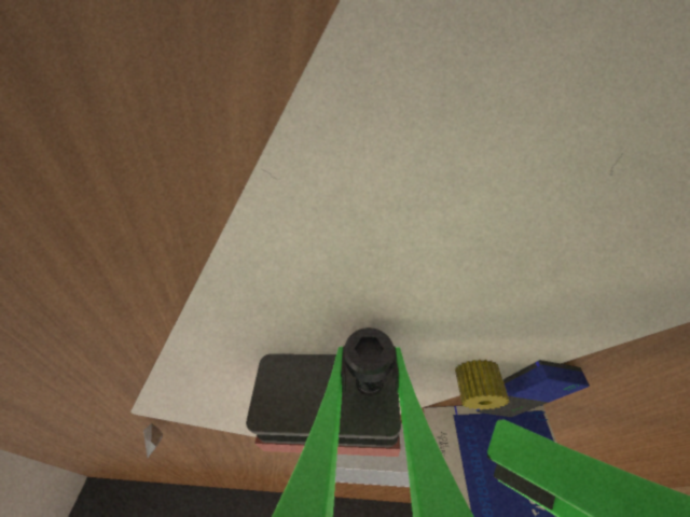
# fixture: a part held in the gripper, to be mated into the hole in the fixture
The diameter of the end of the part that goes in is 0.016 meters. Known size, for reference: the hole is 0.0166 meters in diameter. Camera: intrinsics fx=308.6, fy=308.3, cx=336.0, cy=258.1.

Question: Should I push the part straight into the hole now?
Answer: Yes. It's lined up and straight, so slide it straight in.
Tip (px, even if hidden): x=369, y=379
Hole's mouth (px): x=369, y=381
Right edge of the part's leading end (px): x=382, y=380
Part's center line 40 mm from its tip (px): x=369, y=349
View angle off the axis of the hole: 20°
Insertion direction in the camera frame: [0.09, 0.67, 0.74]
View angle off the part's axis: 21°
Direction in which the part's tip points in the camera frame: [0.09, 0.67, 0.74]
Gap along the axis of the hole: 2.4 mm
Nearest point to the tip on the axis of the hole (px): x=369, y=380
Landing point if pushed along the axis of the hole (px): x=369, y=381
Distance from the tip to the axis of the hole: 0.2 mm
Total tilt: 0°
